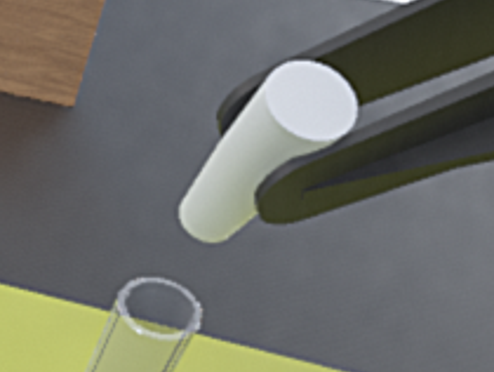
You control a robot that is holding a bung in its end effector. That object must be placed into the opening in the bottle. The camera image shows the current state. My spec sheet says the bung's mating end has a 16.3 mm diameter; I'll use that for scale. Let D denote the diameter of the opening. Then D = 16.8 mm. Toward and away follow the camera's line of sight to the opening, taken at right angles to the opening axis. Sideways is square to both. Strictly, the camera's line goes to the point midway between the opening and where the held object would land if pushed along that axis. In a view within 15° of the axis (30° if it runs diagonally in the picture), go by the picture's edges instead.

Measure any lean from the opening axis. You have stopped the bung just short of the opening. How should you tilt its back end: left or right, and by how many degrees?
Left, 10°
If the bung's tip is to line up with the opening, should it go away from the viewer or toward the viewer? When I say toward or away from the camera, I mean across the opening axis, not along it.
toward
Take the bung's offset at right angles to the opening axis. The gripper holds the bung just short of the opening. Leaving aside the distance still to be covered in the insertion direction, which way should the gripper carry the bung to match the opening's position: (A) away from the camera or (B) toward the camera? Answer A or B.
B
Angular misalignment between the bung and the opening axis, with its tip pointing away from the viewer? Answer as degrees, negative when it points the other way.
11
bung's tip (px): x=207, y=216
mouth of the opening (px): x=160, y=307
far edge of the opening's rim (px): x=171, y=285
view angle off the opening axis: 45°
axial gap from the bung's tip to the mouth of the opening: 26.4 mm
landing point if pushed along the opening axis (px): x=167, y=296
